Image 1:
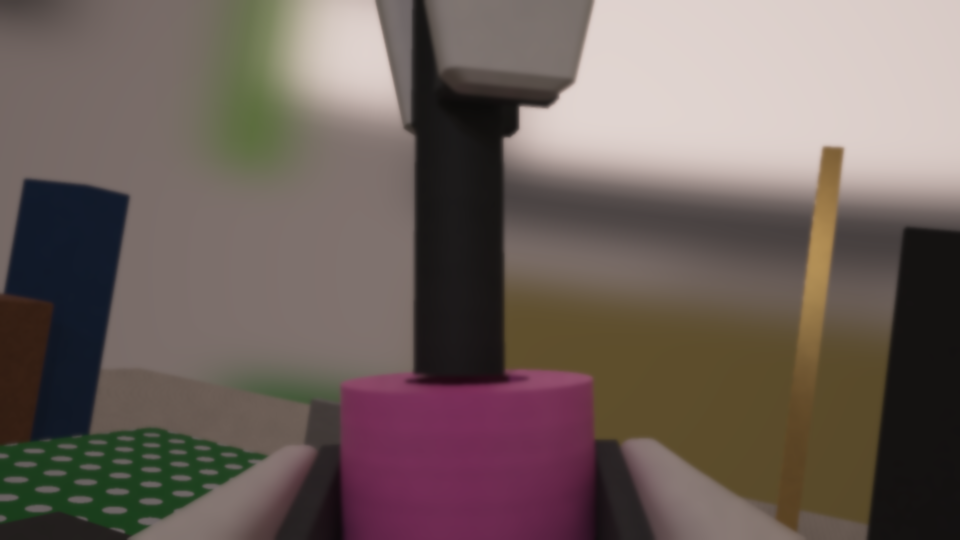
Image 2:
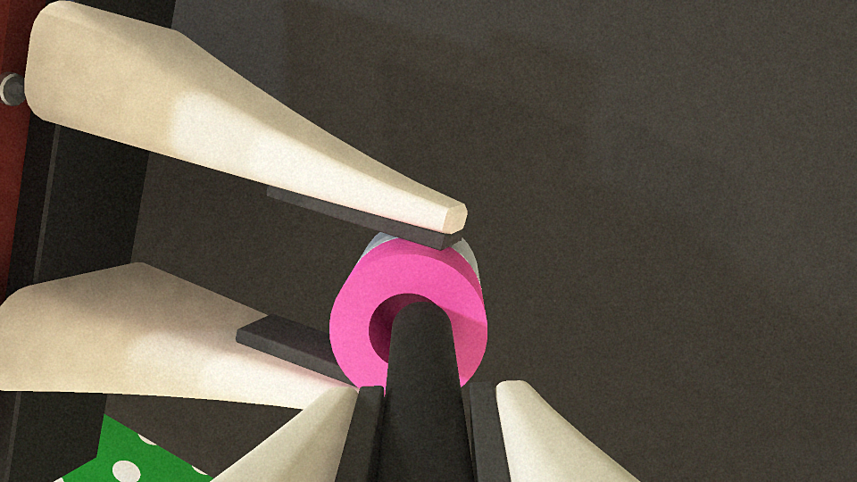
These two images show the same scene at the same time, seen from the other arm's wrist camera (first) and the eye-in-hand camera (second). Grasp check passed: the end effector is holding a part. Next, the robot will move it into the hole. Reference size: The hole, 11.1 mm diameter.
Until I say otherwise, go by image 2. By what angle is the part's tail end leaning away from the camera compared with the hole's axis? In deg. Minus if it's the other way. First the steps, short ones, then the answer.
If it were straight, the part would be seen about 19° from end-on
It's seen about 20° from end-on
Its tail end leans 20 - 19 = 1° farther from the camera, so its tip points closer to the camera
Answer: 1
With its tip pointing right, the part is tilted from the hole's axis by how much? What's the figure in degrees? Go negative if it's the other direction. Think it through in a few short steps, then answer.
Tip at (421,330)
30 mm back along its center line: (424,440)
If it were straight, that would be at (408,432)
The difference has a component of 16.9 px right
At about 10.57 px/mm, that's 16.9 / 10.57 = 1.6 mm
Its tail end leans asin(1.6 / 30) = 3° that way, so its tip points left
Answer: -3
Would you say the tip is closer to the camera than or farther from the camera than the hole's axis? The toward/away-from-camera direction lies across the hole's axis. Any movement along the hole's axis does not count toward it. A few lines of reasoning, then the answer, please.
Image 2: tip at (421,330), hole at (408,331)
Image 1: tip at (459,374), hole at (467,379)
Let g be the gap along the axis, d the offset away from image 2's camera, and s the offset to the right in image 2
s ≈ 1.8 mm
In image 2 it looks -0.5 mm out along the axis: 0.33 g + 0.95 d - 0.03 s = -0.5
In image 1 it looks 0.5 mm out along the axis: 1.0 g + 0.01 d + 0.09 s = 0.5
Solving: g = 0.3 mm, d = -0.6 mm
Answer: closer
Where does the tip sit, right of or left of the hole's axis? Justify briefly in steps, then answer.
Tip at (421,330), hole at (408,331)
Gap along the axis ≈ 0.3 mm
Pushed straight in, it lands at (421,329)
Its miss has a component of 13.1 px right
Scale that way ≈ 7.22 px/mm
Offset = 13.1 / 7.22 = 1.8 mm
Answer: right
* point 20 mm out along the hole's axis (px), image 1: (463,155)
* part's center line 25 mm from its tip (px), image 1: (459,106)
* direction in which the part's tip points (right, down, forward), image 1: [0.00, 0.99, -0.11]
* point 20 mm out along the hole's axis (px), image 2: (397,390)
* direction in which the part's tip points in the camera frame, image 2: [-0.03, -0.22, 0.97]
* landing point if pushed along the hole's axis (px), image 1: (459,377)
